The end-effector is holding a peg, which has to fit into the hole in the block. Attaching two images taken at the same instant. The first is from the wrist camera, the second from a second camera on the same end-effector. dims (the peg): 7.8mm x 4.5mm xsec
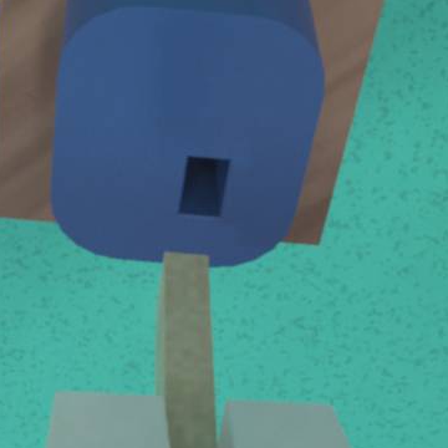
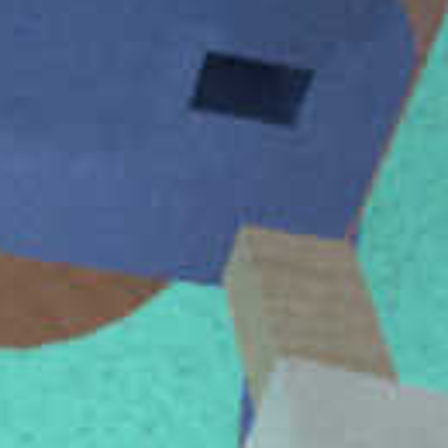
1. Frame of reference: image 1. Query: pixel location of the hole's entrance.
(204, 188)
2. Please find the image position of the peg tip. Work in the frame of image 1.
(181, 281)
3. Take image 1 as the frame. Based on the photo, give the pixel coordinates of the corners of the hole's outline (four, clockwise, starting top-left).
(187, 157), (230, 160), (219, 218), (178, 214)
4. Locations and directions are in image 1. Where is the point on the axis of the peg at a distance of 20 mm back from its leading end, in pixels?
(184, 418)
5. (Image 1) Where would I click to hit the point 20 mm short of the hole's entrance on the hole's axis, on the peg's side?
(209, 301)
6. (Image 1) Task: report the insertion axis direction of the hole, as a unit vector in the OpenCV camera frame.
[0.04, -0.67, 0.74]
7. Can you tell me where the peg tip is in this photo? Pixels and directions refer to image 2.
(286, 258)
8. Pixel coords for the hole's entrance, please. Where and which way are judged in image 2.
(251, 91)
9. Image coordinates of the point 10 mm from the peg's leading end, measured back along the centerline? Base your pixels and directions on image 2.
(314, 353)
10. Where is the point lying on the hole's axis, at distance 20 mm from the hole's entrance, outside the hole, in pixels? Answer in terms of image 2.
(301, 255)
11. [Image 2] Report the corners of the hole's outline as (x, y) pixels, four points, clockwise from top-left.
(208, 52), (314, 73), (293, 128), (188, 109)
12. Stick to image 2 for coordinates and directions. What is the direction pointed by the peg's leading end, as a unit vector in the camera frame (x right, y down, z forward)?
[-0.14, -0.63, 0.76]
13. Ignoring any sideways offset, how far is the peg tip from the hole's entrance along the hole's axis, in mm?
16.5 mm
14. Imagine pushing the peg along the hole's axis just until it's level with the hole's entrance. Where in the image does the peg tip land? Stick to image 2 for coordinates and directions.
(247, 124)
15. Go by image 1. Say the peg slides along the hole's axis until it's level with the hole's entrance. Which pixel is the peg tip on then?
(179, 190)
